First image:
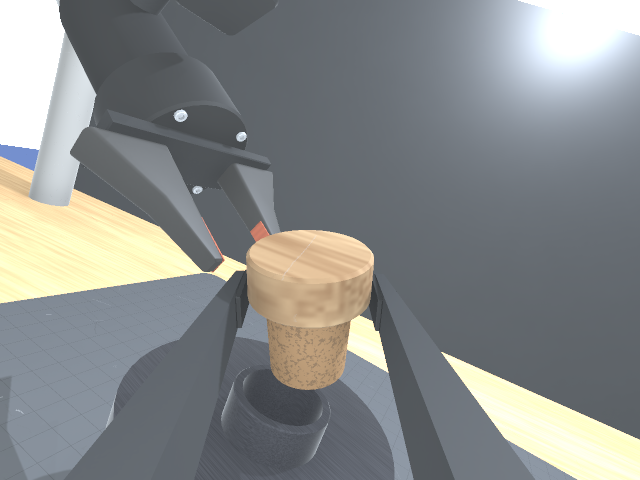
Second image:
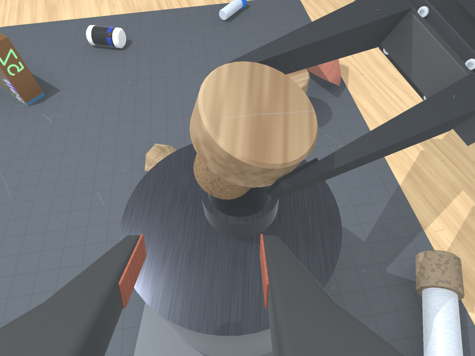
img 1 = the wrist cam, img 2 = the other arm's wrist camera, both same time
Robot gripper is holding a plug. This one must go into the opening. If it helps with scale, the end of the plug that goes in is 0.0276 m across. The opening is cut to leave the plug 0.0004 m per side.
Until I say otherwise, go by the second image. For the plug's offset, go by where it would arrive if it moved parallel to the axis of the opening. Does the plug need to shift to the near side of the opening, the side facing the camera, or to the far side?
near
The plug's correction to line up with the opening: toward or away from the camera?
Toward
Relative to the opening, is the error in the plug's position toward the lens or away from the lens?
Away from the lens
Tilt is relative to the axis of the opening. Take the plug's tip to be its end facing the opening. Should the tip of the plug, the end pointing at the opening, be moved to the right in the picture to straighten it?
Yes
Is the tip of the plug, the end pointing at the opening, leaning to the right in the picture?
No
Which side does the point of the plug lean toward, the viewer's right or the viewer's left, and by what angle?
The viewer's left, 18.8°
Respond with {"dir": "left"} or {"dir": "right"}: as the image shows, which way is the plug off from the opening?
{"dir": "left"}
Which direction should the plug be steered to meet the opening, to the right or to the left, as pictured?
It should be steered to the right.
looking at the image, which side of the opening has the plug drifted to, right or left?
left
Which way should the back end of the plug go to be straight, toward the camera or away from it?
Away from the camera, by 11.4°.
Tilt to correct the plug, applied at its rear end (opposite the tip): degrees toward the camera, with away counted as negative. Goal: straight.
-11.4°
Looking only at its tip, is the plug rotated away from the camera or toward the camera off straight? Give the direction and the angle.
Away from the camera, 11.4°
